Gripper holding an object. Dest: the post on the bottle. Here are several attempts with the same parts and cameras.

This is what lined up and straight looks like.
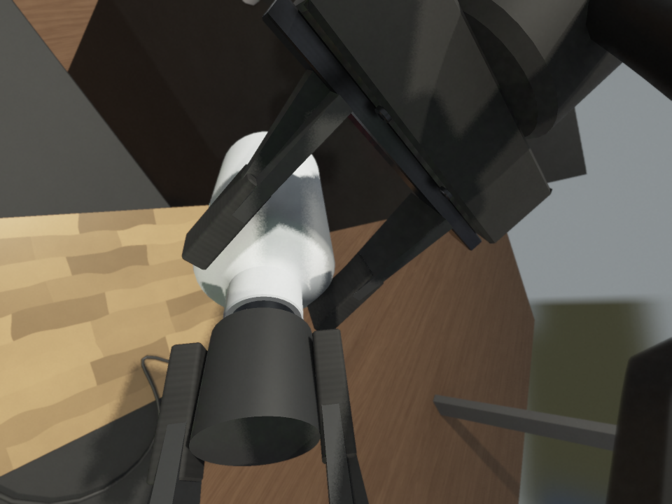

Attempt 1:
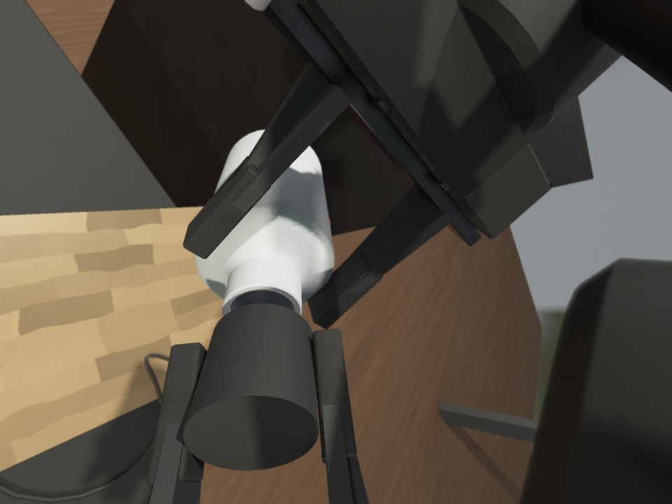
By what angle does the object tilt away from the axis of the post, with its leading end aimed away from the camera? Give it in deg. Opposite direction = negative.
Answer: 8
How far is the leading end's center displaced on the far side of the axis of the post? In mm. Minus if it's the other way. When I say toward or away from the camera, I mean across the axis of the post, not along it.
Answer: 2.0

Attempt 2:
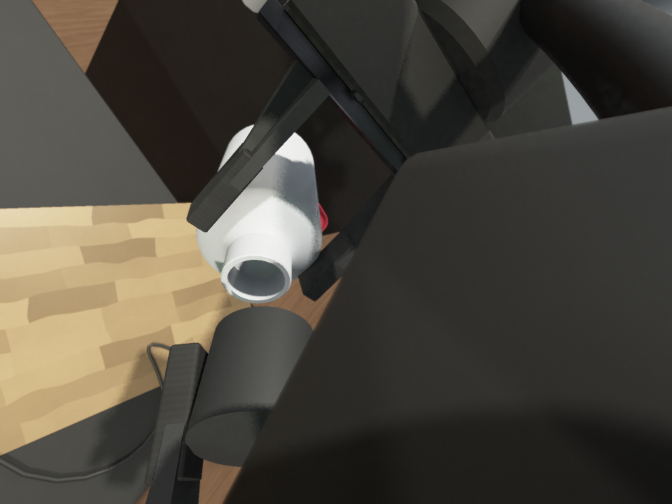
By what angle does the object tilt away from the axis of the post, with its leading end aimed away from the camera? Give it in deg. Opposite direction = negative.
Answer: 1
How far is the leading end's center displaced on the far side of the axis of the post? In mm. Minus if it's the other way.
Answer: -1.1

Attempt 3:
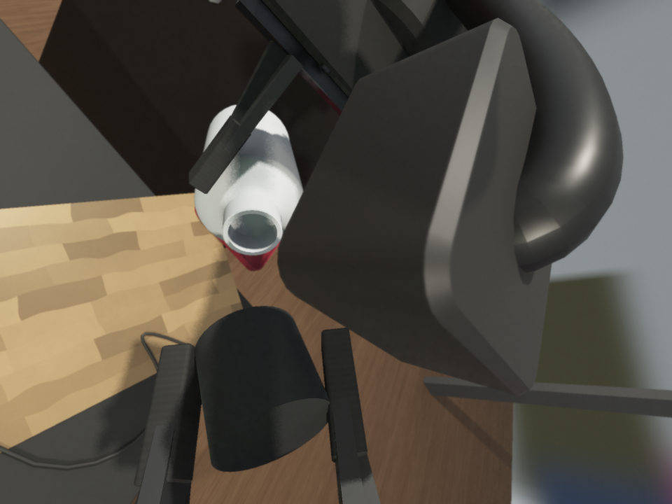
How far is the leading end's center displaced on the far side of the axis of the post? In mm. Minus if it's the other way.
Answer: -0.4

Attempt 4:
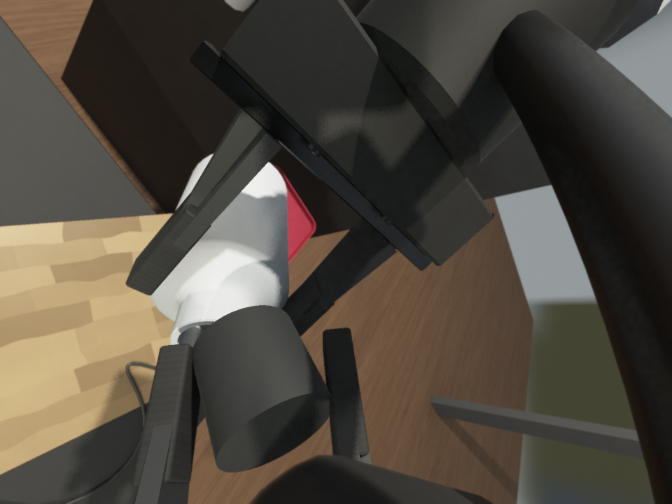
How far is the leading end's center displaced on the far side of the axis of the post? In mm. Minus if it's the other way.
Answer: -11.9

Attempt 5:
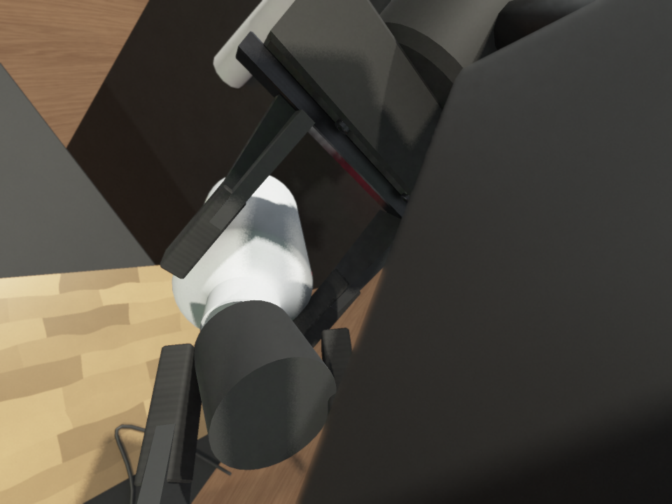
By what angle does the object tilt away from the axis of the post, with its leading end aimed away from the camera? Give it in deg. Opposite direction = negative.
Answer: 12
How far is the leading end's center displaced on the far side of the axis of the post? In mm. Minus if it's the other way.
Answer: -0.5

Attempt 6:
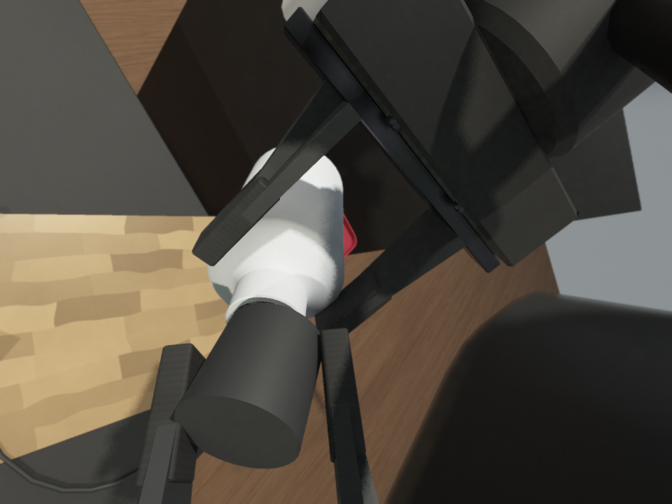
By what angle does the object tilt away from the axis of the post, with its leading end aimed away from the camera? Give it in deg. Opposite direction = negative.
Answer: 2

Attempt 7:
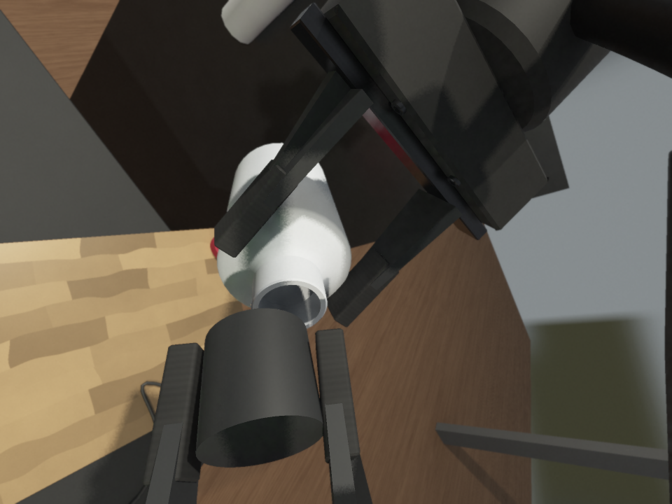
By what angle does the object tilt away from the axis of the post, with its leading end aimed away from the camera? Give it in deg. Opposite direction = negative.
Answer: -7
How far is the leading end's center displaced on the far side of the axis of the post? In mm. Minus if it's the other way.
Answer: 2.0
